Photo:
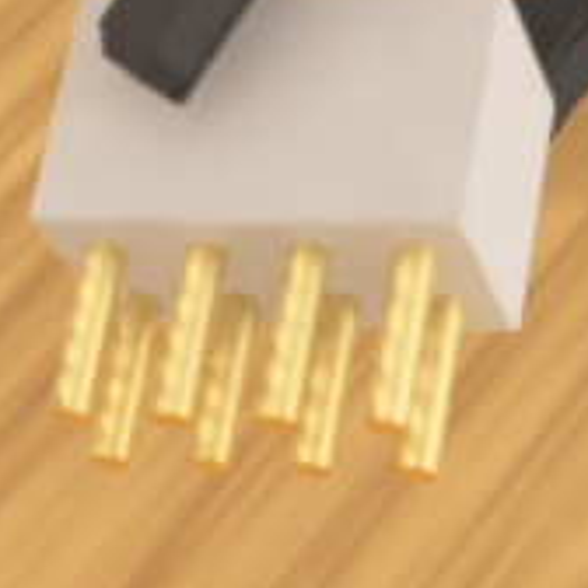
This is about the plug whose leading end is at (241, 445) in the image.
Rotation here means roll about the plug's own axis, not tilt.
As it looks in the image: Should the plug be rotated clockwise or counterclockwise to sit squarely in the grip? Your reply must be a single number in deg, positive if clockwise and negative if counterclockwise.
-27
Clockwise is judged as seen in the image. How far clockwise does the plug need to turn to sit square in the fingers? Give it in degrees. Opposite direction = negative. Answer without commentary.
-27
